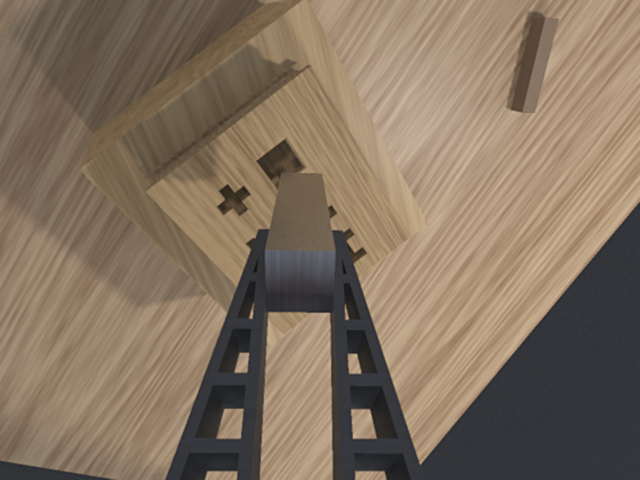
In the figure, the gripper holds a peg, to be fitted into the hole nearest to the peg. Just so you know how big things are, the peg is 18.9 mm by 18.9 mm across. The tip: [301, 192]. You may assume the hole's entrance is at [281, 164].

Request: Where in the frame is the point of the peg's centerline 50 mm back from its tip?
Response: [300, 227]

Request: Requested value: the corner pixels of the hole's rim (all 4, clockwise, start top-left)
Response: [256, 161], [285, 139], [304, 167], [276, 188]

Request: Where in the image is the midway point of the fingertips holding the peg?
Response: [300, 237]

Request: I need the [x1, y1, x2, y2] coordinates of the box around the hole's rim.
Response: [256, 139, 304, 188]

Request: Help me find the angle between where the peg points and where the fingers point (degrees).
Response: 34°

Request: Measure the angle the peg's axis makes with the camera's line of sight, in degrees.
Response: 15°

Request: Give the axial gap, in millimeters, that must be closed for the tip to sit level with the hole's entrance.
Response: 37 mm

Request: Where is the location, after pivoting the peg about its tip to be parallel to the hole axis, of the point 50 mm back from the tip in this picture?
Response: [342, 234]

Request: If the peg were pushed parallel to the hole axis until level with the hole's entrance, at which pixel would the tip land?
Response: [280, 171]

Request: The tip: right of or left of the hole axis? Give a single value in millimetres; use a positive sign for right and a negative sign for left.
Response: -1

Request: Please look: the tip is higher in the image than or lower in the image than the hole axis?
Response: Lower

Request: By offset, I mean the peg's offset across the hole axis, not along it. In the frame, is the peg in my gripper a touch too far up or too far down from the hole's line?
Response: down

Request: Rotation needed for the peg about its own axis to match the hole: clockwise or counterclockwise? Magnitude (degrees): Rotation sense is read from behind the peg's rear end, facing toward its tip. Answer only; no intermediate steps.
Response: Counterclockwise, 35°

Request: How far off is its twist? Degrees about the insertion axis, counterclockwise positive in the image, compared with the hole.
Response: -35

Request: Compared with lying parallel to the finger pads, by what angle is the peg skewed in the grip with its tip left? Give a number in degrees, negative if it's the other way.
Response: 0

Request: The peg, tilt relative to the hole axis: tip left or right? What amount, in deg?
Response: Right, 18°

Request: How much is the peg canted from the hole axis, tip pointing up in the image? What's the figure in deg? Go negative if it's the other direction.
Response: -5
